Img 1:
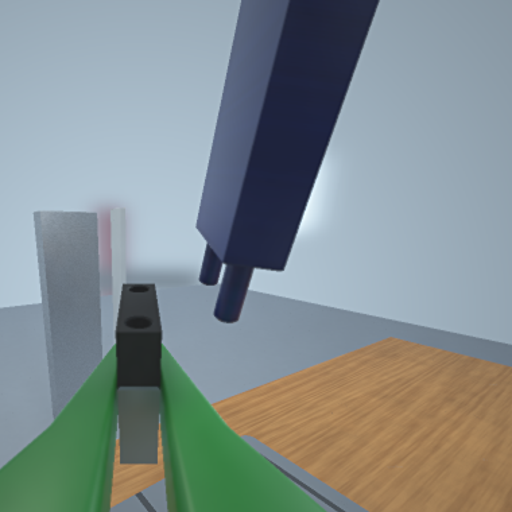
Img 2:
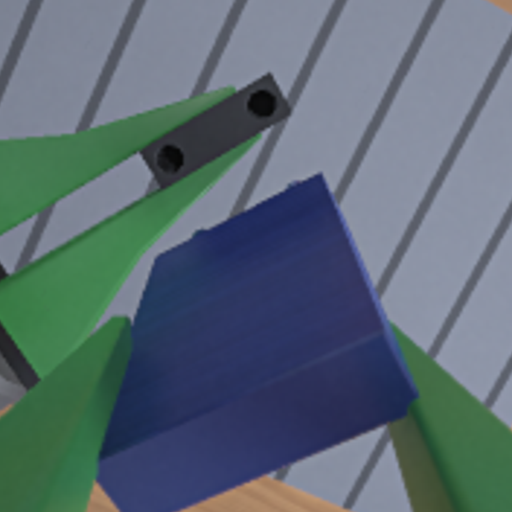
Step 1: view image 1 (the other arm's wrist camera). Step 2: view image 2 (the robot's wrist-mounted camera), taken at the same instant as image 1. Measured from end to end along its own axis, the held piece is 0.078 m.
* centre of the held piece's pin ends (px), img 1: [215, 298]
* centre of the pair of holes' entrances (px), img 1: [138, 303]
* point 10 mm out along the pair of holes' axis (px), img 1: [138, 265]
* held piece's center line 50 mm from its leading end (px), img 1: [281, 41]
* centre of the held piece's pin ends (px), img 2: [249, 216]
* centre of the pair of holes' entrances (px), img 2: [214, 132]
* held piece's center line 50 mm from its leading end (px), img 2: [249, 321]
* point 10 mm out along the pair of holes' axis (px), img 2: [210, 136]
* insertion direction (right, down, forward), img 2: [0.06, -0.26, 0.96]
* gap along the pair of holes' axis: 2 mm
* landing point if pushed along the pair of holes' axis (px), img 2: [249, 214]
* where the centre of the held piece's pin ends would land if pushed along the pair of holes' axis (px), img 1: [214, 306]
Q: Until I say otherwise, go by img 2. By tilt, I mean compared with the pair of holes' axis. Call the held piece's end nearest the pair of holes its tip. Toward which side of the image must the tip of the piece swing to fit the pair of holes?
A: Right
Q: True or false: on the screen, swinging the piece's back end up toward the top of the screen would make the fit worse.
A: False
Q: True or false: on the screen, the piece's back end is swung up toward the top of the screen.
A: False
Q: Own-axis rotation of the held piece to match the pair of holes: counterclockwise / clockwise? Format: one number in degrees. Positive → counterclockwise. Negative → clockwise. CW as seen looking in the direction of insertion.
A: 2
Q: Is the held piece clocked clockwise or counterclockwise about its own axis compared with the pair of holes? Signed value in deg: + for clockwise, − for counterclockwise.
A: 2
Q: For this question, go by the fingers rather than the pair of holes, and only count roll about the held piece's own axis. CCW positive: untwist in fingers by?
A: -28°
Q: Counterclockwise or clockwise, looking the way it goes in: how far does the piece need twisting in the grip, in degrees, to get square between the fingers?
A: clockwise, 28 degrees
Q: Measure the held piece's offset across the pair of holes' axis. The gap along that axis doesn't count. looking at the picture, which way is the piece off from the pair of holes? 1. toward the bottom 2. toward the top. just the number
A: 1
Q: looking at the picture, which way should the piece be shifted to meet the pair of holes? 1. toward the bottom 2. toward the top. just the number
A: 2
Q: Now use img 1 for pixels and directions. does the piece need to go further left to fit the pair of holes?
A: yes
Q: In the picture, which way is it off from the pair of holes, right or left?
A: right
